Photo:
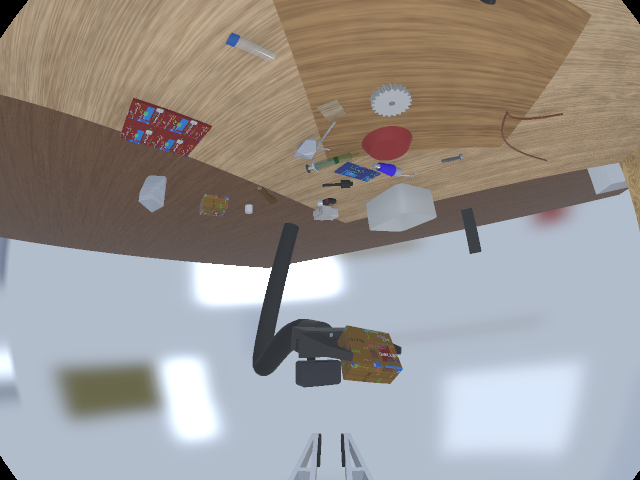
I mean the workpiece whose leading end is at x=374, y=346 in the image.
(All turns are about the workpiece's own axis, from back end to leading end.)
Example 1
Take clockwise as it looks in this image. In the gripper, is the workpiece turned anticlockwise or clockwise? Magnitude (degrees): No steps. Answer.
17° clockwise

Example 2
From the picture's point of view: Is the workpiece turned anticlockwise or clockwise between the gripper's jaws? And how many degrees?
17° clockwise
